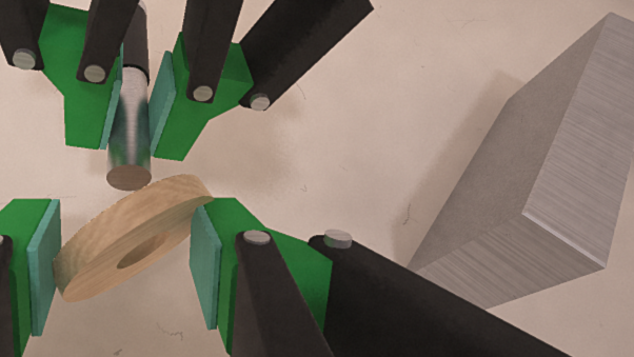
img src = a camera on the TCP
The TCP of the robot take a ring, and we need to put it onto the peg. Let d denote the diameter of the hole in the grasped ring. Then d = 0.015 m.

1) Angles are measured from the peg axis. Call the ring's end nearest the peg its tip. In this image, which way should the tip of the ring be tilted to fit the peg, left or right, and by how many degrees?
Right, 30 degrees
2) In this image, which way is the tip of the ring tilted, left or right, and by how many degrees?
Left, 30 degrees
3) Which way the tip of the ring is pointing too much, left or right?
It points too much to the left.
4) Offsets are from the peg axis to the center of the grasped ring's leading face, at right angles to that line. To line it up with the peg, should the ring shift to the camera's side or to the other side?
the camera's side
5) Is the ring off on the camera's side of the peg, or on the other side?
the other side
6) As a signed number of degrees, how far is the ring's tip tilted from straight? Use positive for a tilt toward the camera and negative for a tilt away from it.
+10°
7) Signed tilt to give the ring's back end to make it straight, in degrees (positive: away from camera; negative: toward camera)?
-10°
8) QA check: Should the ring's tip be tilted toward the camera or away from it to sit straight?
The tip should be tilted 10° away from the camera.
